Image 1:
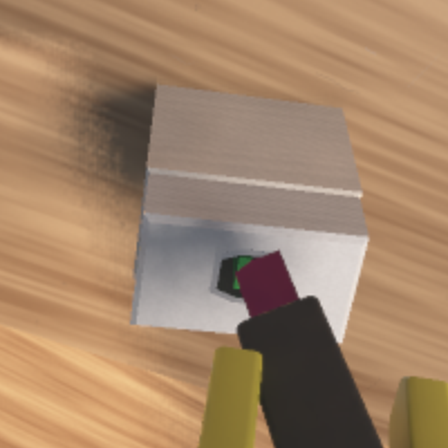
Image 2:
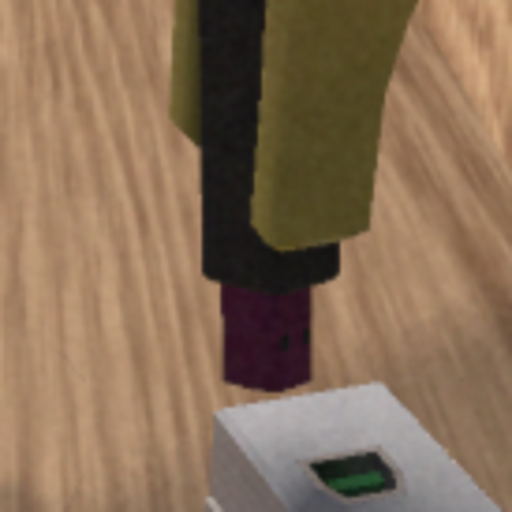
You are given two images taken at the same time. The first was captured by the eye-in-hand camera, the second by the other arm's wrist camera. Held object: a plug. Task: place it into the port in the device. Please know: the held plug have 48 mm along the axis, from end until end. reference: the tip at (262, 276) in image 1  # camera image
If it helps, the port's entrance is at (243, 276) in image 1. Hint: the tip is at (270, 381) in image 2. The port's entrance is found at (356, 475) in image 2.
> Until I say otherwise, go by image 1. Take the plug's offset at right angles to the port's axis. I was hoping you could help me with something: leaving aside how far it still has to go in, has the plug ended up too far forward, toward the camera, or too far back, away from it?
forward

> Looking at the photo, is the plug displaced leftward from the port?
No

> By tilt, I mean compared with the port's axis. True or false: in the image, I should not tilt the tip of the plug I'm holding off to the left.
True

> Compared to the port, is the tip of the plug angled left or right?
Left.

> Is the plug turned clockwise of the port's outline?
No.

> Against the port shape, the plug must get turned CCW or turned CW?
CW

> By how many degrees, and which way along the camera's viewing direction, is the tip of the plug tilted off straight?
5° toward the camera

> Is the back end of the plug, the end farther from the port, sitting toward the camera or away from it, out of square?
Away from it
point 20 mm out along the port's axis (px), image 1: (246, 358)
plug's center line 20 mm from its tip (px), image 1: (299, 374)
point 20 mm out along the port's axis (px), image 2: (368, 326)
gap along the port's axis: 14 mm
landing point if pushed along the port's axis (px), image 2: (264, 487)
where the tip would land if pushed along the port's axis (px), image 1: (258, 222)

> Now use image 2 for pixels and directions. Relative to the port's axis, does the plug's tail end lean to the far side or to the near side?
far side

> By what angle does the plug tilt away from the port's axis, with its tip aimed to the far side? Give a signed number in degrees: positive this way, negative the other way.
-12
